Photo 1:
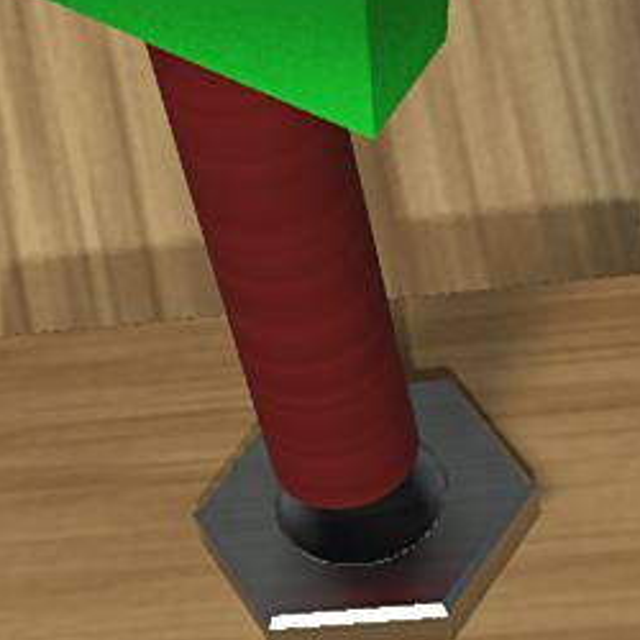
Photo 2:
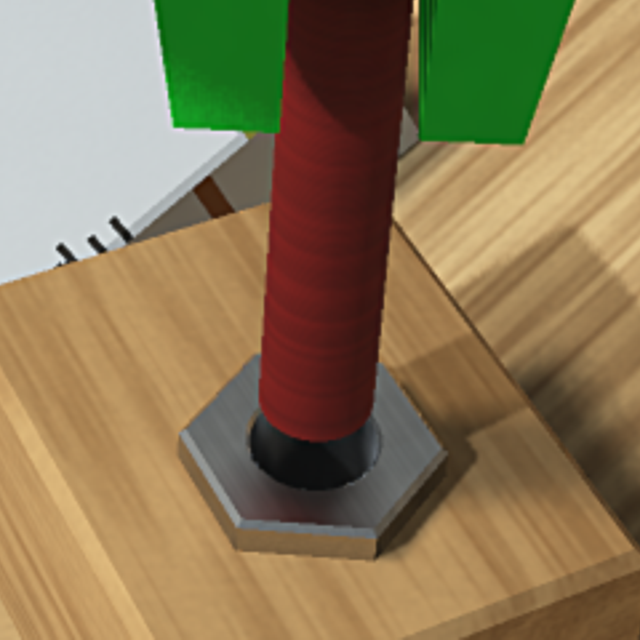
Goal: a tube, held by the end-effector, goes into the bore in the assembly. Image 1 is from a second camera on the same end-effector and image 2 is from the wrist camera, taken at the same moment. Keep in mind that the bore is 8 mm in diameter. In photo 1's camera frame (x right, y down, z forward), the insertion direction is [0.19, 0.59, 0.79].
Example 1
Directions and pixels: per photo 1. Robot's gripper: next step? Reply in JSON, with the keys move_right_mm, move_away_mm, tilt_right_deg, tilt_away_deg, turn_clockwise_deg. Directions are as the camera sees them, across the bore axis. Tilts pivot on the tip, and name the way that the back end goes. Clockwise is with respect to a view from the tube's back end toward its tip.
{"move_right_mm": 0.2, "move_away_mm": -0.1, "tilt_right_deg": 0, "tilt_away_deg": 0, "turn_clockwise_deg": 0}
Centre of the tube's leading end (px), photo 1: [345, 449]
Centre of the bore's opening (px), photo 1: [361, 495]
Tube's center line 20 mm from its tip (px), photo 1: [264, 143]
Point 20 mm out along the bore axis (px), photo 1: [282, 202]
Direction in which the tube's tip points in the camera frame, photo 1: [0.19, 0.59, 0.79]
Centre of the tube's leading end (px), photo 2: [316, 397]
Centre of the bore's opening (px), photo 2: [313, 438]
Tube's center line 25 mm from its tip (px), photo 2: [341, 88]
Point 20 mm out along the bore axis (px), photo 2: [333, 200]
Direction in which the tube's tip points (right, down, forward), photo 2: [-0.07, 0.79, 0.60]
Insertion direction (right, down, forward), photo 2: [-0.07, 0.80, 0.60]
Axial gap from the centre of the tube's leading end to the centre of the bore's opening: 3.4 mm
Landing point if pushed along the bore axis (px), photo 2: [313, 436]
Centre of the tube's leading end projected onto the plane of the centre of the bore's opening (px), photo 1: [357, 495]
